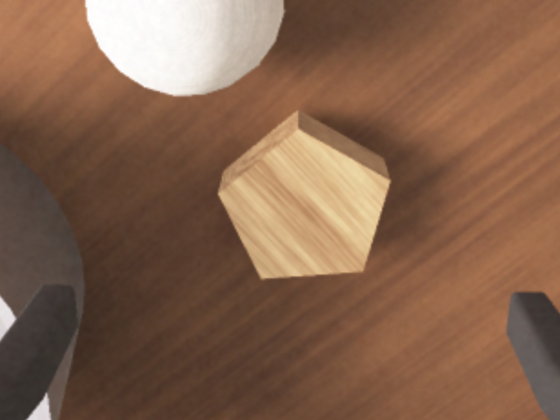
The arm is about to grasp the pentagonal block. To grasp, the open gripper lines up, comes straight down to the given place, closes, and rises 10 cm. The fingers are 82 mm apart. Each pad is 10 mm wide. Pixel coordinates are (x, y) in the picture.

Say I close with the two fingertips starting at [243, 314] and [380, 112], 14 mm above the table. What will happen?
It's held firmly, and lifts cleanly.
